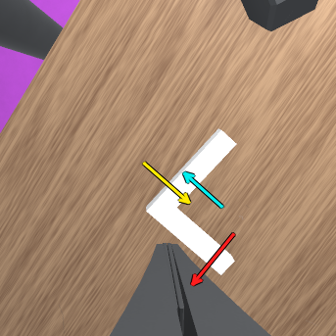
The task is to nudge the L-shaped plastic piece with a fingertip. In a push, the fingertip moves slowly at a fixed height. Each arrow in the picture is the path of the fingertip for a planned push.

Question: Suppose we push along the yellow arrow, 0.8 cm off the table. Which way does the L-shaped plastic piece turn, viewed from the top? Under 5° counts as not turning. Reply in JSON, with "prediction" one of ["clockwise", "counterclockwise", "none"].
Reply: {"prediction": "none"}
